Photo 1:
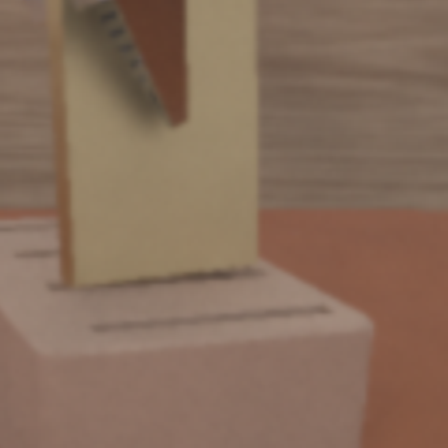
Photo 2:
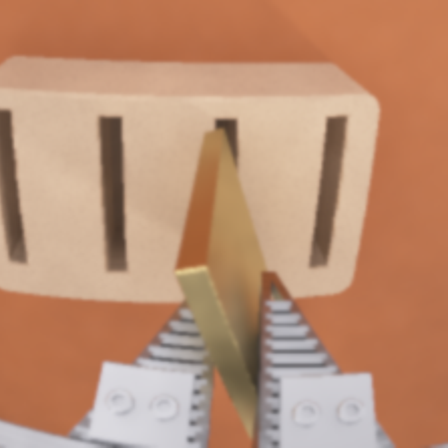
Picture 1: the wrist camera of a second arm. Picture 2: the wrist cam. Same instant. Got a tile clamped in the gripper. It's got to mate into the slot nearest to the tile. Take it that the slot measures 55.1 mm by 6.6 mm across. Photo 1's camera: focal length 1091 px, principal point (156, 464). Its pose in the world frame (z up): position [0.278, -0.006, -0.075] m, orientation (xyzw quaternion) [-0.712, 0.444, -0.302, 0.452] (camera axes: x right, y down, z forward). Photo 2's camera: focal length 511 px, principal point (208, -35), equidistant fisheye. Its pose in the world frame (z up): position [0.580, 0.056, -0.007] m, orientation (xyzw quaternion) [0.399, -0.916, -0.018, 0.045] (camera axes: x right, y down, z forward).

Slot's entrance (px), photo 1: (160, 279)
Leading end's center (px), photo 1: (164, 274)
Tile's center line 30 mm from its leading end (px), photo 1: (160, 141)
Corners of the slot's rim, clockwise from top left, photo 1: (45, 283), (259, 269), (270, 275), (53, 290)
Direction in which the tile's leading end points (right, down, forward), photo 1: [0.03, 0.96, 0.29]
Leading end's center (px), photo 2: (238, 209)
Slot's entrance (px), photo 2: (223, 203)
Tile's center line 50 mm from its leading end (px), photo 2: (233, 324)
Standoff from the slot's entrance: 2 mm
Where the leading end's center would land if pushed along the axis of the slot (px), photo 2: (237, 205)
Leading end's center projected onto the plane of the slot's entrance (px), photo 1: (163, 284)
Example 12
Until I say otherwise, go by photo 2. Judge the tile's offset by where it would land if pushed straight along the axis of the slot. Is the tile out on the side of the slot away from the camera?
Yes
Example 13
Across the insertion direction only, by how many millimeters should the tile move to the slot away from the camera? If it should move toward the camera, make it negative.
-2 mm
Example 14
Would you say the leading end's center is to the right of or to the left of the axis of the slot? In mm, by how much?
Right, 4 mm
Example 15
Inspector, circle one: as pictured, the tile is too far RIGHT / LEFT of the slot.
Right
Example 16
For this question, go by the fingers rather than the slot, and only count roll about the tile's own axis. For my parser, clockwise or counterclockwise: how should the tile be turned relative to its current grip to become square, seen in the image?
clockwise
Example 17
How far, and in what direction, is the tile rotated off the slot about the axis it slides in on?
18 degrees counterclockwise
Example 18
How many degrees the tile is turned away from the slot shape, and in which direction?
18° counterclockwise
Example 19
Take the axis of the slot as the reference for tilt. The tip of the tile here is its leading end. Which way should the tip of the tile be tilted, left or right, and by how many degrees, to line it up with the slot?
Left, 8 degrees
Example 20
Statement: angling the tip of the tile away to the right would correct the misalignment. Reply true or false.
false
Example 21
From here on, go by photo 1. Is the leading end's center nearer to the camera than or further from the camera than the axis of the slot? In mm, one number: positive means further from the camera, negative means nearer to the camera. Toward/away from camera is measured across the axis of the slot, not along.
-5
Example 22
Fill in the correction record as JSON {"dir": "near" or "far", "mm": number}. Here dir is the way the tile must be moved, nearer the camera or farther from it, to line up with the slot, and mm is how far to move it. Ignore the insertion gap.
{"dir": "far", "mm": 5}
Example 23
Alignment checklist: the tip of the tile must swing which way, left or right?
left
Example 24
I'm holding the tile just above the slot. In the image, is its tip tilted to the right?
Yes
